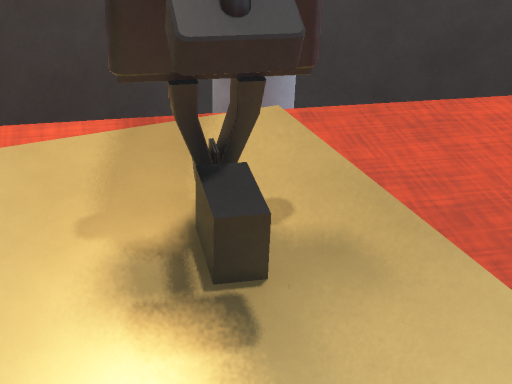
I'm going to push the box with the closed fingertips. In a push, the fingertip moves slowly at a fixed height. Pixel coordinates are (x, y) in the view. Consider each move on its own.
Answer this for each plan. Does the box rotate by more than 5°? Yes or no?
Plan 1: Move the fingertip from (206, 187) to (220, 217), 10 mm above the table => No
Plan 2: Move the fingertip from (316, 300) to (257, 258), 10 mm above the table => No
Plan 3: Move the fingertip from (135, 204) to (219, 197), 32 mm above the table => Yes
